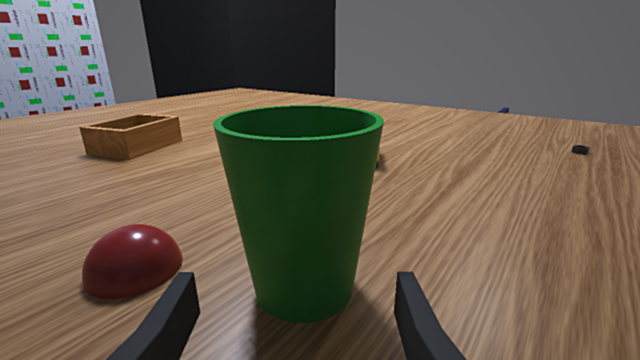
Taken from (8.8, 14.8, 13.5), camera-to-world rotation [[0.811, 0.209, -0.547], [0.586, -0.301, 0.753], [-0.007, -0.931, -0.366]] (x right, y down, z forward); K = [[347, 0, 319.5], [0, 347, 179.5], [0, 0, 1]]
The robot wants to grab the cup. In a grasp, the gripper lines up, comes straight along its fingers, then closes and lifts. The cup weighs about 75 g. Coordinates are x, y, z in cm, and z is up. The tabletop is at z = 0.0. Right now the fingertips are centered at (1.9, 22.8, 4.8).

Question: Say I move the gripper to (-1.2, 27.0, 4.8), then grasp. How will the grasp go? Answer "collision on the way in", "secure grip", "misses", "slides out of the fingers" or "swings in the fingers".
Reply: secure grip
